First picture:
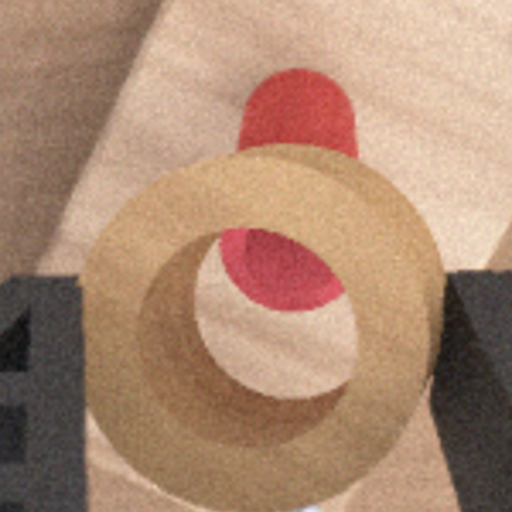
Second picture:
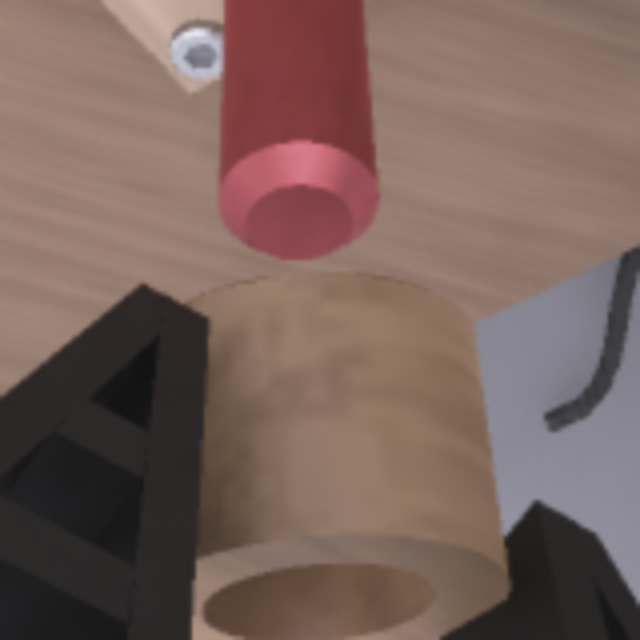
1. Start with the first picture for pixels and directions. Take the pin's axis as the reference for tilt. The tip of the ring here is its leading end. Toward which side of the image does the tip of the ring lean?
Right

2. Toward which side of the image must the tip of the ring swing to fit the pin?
Left

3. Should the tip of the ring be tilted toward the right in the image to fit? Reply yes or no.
no

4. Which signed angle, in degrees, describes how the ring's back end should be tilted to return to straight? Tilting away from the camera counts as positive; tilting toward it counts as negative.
+11°

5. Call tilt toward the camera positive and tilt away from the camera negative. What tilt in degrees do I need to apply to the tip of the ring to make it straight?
+11°
